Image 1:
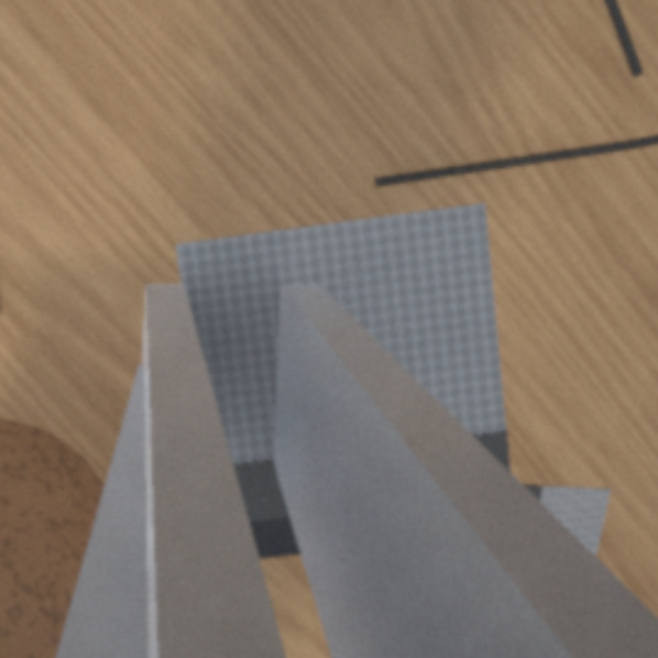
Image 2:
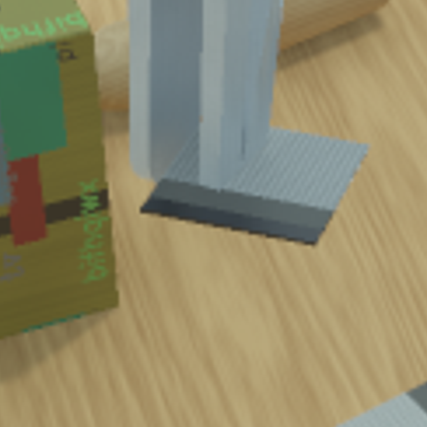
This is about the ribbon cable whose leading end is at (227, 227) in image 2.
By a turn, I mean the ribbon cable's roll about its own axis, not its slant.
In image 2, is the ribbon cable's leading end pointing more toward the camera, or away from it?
toward
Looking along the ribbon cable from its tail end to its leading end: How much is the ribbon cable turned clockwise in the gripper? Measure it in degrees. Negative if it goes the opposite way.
+2
